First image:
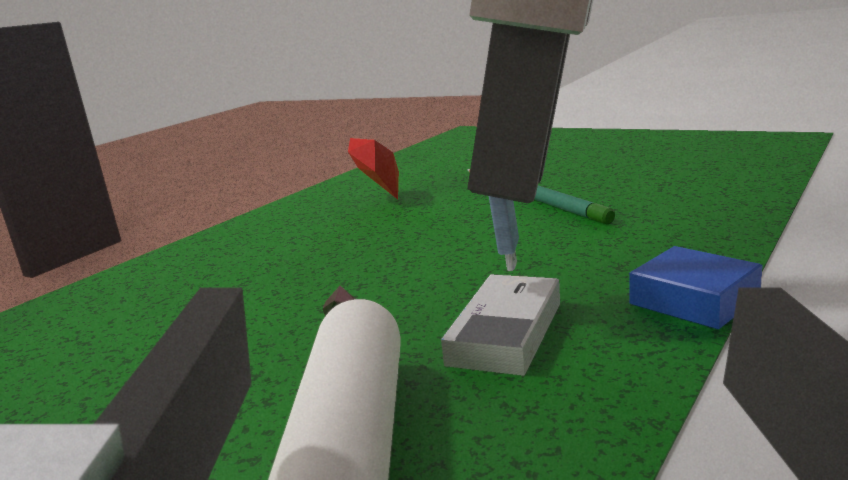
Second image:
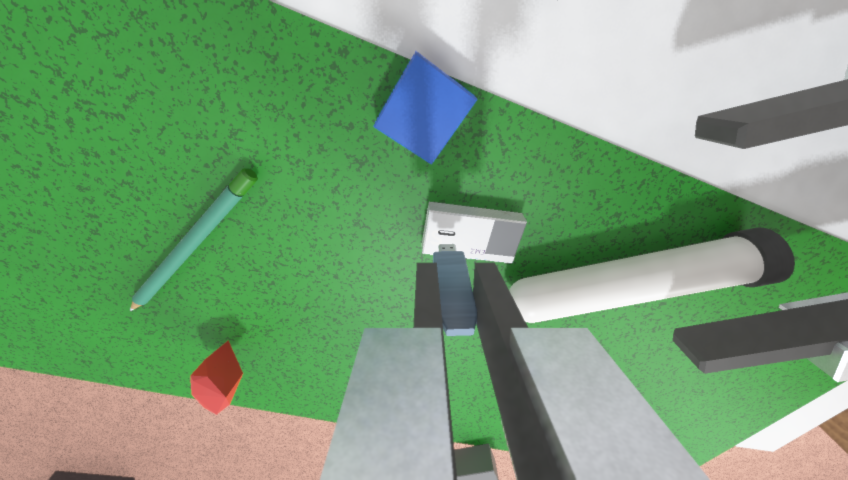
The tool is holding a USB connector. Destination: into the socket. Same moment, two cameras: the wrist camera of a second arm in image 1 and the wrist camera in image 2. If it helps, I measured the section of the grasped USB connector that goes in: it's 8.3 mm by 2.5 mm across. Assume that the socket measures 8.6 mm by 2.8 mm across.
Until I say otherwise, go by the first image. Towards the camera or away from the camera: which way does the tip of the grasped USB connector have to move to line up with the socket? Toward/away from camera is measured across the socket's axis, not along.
towards
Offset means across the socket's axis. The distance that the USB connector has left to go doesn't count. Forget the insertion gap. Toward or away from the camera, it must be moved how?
Toward the camera
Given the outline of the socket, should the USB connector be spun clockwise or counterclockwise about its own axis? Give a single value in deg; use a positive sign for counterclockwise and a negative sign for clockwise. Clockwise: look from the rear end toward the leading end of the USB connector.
-8
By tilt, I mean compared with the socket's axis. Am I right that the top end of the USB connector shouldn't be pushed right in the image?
No
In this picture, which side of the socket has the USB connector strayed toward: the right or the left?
It has strayed toward the left.
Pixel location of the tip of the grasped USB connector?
[512, 266]
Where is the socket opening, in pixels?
[520, 287]
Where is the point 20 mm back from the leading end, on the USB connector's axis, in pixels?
[503, 209]
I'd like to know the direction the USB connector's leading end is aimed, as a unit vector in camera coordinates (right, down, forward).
[0.19, 0.92, 0.33]
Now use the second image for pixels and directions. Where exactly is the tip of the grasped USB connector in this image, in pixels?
[446, 245]
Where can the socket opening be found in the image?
[446, 233]
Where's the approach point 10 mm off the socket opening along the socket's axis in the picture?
[448, 244]
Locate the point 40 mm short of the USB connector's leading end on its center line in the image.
[457, 313]
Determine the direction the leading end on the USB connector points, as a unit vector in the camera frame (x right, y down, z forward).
[-0.04, -0.60, 0.80]
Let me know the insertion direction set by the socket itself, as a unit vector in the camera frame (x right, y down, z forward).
[-0.02, -0.54, 0.84]
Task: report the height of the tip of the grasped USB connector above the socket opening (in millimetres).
7.6 mm
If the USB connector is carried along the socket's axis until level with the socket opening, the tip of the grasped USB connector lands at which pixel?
[445, 236]
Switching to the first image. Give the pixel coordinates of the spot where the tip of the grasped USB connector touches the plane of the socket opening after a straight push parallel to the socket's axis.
[513, 287]
